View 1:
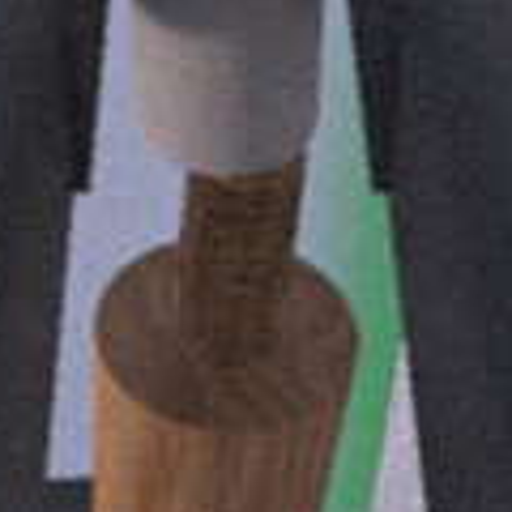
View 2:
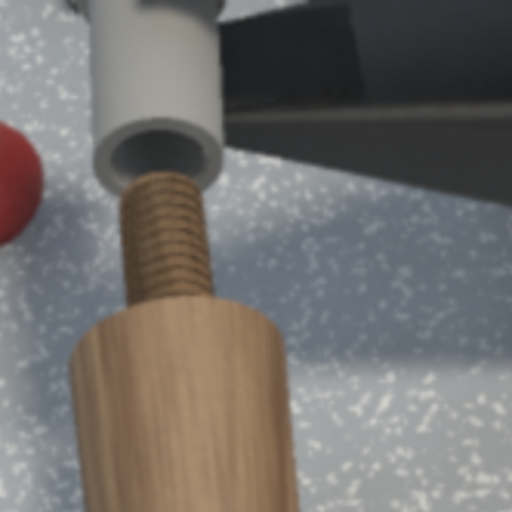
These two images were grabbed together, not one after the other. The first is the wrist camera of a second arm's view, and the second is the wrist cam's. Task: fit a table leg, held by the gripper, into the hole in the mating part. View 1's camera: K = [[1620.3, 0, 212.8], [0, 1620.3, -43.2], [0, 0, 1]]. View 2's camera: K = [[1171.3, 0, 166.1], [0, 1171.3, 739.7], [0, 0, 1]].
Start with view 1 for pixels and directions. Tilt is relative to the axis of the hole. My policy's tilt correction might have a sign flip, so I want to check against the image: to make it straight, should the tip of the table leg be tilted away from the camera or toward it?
The tip should be tilted toward the camera.
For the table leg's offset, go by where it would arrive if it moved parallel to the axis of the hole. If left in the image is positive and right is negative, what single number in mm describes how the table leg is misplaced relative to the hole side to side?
-1.8 mm
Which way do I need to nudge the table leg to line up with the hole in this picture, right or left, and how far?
Left, 1.8 mm
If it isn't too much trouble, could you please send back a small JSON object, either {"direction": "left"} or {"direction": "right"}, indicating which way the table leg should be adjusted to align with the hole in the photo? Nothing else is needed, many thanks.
{"direction": "left"}
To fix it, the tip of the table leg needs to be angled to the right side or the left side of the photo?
It needs to be angled to the left side.
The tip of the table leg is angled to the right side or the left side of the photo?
It is angled to the right side.
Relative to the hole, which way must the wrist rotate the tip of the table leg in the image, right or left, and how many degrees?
Left, 4 degrees
